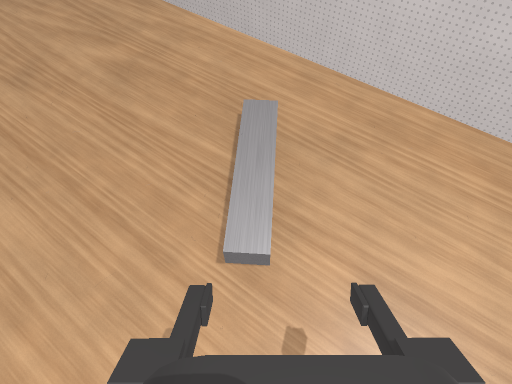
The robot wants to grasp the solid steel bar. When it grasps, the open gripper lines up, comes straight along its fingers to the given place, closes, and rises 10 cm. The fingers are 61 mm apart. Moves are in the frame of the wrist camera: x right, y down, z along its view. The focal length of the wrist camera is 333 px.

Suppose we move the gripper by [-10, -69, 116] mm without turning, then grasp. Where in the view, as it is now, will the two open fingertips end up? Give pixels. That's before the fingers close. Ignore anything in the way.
[219, 160] and [296, 160]

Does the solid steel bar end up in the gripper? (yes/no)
yes

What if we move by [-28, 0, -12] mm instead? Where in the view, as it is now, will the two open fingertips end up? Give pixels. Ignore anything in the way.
[140, 300] and [289, 300]
